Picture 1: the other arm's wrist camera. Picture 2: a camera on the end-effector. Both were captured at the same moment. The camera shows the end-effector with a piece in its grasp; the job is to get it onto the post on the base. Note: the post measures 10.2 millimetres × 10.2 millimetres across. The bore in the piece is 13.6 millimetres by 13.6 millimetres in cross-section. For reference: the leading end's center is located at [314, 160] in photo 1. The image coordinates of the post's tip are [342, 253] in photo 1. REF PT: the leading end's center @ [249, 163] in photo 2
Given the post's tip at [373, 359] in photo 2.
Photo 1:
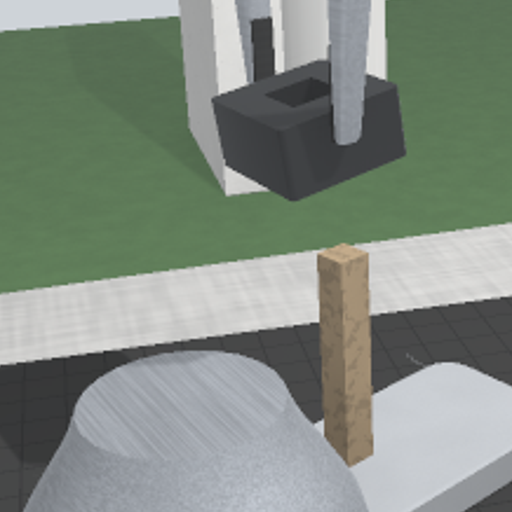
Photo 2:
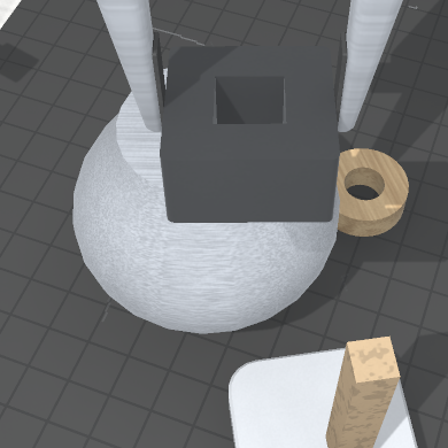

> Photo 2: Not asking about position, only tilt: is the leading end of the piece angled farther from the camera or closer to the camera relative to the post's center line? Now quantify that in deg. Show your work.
If it were straight, the piece would be seen about 37° from end-on
It's seen about 45° from end-on
Its rear end leans 45 - 37 = 8° farther from the camera, so its leading end points closer to the camera
Answer: closer, 8°

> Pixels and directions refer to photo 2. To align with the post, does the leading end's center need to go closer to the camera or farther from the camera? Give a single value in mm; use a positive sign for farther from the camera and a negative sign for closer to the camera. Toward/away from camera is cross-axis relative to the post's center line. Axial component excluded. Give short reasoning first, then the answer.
Photo 2: leading end at [249, 163], post at [373, 359]
Photo 1: leading end at [314, 160], post at [342, 253]
Let g be the gap along the axis, d the offset away from photo 2's camera, and s the offset to the right in photo 2
s ≈ -32.0 mm
In photo 2 it looks 30.4 mm out along the axis: 0.42 g + 0.89 d + 0.17 s = 30.4
In photo 1 it looks 22.3 mm out along the axis: 0.92 g - 0.16 d + 0.36 s = 22.3
Solving: g = 40.4 mm, d = 21.2 mm
Answer: -21.2

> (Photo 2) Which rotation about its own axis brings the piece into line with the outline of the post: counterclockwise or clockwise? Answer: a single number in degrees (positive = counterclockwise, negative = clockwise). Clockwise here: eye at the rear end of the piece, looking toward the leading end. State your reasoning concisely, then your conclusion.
Across its leading end, its midline runs from [171, 164] to [328, 163]
Matched to the post, that would run from [171, 172] to [327, 155]
So it's rolled about 9° clockwise
Answer: 9

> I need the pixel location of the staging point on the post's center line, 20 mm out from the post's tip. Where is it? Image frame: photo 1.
[340, 186]

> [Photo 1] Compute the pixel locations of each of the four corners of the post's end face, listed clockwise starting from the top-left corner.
[316, 253], [343, 243], [368, 252], [341, 263]

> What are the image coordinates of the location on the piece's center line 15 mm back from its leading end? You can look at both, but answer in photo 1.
[304, 101]

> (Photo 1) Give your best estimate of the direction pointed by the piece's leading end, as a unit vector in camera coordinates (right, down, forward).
[0.14, 0.88, 0.44]

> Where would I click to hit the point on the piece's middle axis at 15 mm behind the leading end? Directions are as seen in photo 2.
[249, 108]

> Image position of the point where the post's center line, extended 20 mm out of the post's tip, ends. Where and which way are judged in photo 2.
[384, 320]

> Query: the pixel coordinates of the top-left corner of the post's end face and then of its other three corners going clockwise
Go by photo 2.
[346, 342], [389, 336], [400, 376], [356, 382]

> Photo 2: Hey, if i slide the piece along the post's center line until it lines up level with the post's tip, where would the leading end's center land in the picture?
[249, 263]

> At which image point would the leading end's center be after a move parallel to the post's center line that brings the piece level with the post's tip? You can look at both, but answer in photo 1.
[320, 314]

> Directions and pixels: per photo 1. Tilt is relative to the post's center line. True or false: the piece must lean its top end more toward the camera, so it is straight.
False

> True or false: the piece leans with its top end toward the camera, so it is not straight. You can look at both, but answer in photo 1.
True
